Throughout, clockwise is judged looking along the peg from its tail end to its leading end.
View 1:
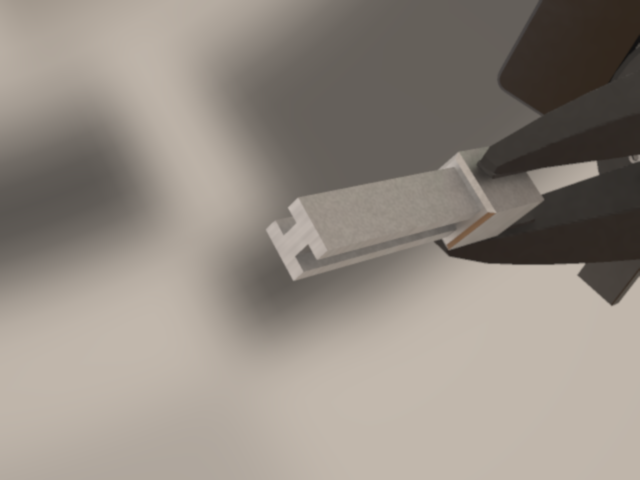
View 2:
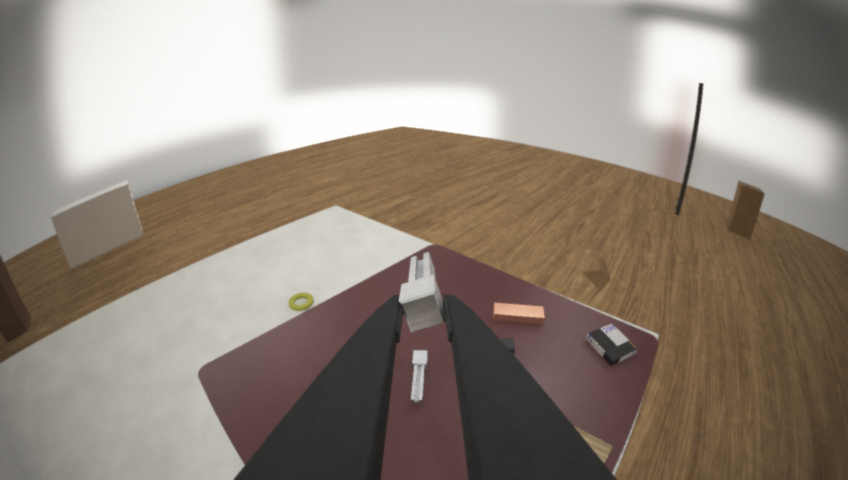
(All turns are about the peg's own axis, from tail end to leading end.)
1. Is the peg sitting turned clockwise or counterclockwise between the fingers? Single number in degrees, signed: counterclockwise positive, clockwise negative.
18
